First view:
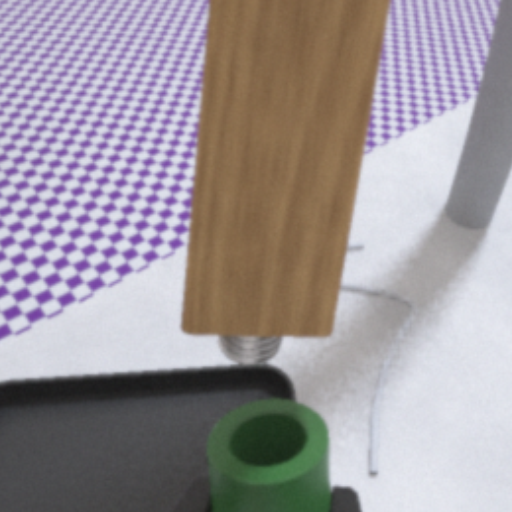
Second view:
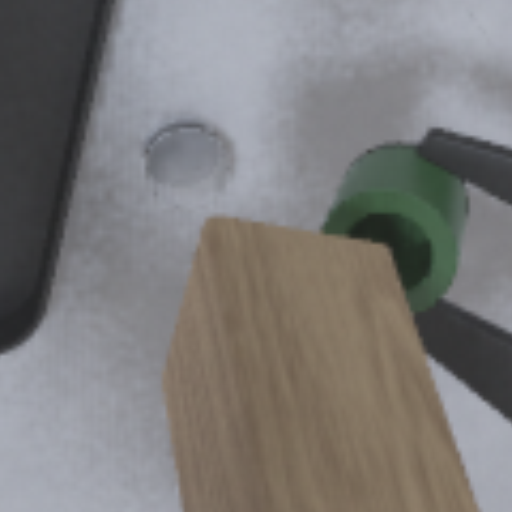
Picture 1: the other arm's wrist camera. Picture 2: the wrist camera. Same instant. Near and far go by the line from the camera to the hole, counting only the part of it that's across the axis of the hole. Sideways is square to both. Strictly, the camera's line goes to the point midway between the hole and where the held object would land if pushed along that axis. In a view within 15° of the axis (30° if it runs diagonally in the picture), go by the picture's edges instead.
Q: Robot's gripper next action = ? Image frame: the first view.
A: Tilt the held object's rear end 7.6° left and 18.7° away from the camera, pivoting on its leading end. Shift the held object 2.9 mm right and 20.6 mm towards the camera. Then push it straight in.
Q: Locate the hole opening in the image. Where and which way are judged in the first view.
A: [268, 436]
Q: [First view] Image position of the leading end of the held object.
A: [249, 341]
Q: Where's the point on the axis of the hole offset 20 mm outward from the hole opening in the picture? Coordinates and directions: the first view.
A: [263, 357]
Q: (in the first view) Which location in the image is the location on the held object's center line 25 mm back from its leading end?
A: [259, 266]
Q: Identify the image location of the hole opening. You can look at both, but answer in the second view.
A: [386, 255]
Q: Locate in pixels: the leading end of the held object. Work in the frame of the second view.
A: [264, 265]
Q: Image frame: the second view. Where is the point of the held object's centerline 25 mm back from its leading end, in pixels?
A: [280, 330]
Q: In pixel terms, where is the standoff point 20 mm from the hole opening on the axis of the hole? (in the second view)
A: [369, 308]
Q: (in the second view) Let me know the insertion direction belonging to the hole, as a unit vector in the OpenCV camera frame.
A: [0.09, -0.31, 0.95]
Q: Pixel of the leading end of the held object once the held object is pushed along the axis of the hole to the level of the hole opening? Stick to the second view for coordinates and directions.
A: [279, 236]
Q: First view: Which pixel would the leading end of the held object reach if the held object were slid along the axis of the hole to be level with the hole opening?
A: [252, 382]
